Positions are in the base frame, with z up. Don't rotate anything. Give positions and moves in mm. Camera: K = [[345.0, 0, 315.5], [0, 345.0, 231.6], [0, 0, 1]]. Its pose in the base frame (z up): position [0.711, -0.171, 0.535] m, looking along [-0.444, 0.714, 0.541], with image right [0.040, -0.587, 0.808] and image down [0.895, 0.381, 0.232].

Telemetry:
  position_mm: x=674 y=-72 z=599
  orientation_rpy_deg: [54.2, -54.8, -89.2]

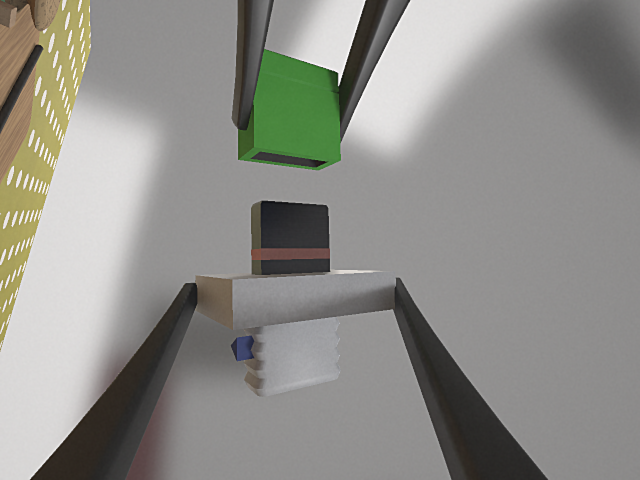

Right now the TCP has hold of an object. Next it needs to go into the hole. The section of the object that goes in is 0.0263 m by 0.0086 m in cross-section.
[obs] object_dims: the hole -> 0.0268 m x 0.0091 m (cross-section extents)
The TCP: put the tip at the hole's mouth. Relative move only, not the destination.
x=-15 y=-5 z=-3

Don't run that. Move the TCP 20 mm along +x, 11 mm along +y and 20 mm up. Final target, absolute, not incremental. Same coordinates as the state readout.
x=694 y=-61 z=619
